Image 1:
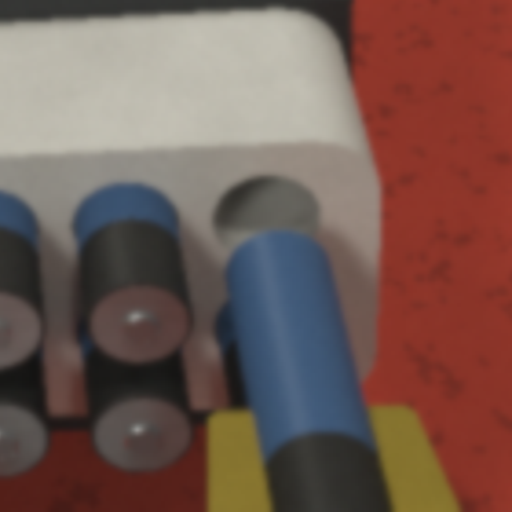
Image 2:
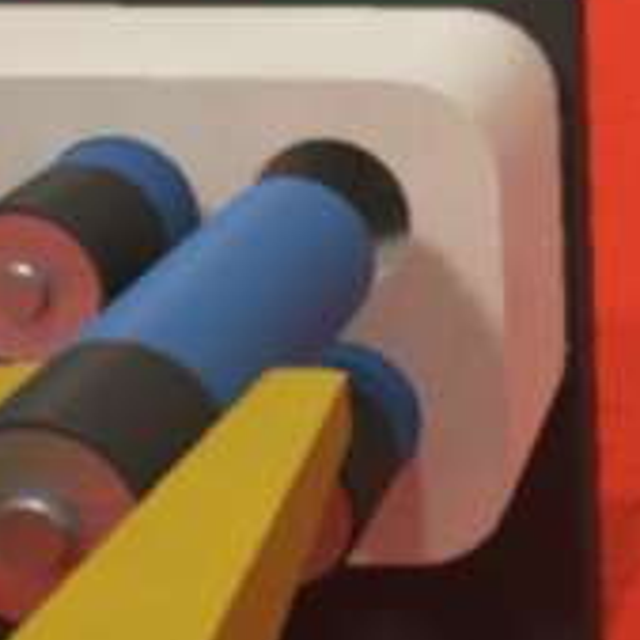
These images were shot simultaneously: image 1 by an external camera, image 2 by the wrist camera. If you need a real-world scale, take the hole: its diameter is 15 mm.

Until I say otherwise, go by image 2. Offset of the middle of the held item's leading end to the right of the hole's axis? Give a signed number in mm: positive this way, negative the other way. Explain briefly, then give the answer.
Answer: Tip at (294, 256), hole at (329, 217)
Gap along the axis ≈ 10.5 mm
Pushed straight in, it lands at (329, 219)
Its miss has a component of 0.1 px to the right
Scale that way ≈ 10.84 px/mm
Offset = 0.1 / 10.84 = 0.0 mm
=> 0.0
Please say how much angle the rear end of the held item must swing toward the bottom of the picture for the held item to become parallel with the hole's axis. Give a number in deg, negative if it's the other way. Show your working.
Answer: Tip at (294, 256)
50 mm back along its center line: (37, 530)
If it were straight, that would be at (40, 530)
The difference has a component of 0.0 px toward the bottom of the picture
At about 15.37 px/mm, that's 0.0 / 15.37 = 0.0 mm
Its rear end leans asin(0.0 / 50) = 0° that way
=> 0
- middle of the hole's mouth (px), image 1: (266, 218)
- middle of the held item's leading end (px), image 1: (277, 270)
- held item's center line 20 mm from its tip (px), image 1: (300, 374)
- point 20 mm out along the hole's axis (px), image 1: (288, 317)
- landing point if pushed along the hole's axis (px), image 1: (266, 219)
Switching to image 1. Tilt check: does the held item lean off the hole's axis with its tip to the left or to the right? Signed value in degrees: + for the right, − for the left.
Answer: 0
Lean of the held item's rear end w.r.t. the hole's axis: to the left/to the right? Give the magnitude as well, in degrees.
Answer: 0 degrees
